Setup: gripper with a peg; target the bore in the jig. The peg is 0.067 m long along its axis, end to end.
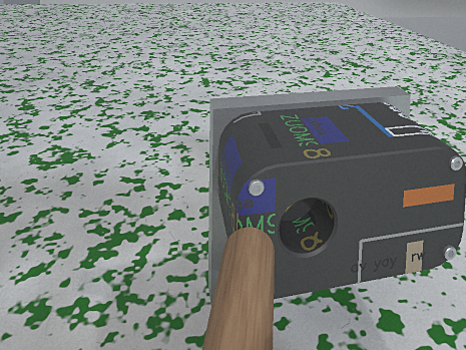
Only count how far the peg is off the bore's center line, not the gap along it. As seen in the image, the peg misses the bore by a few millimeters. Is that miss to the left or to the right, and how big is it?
To the left, 17.3 mm
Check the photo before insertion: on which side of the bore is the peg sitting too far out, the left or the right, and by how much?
The left, 17.3 mm
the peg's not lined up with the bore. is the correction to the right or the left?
to the right
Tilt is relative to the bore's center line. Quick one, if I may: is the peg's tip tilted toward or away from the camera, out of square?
Away
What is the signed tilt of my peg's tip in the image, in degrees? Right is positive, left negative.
11.2°
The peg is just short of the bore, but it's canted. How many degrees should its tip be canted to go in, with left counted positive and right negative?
+11.2°
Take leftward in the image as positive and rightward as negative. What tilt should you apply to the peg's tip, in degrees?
11.2°
